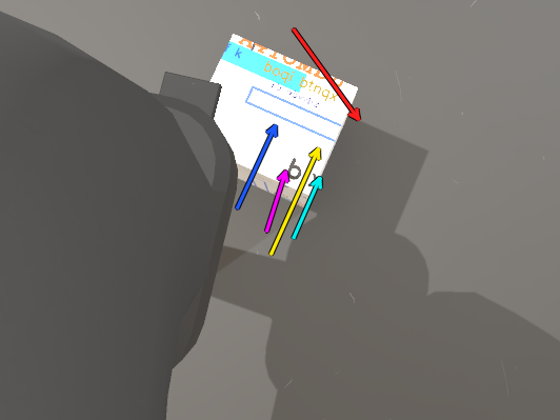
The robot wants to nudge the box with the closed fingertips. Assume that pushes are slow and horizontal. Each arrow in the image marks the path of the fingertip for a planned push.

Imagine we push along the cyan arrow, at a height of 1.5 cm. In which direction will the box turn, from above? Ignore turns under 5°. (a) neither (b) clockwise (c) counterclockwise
c
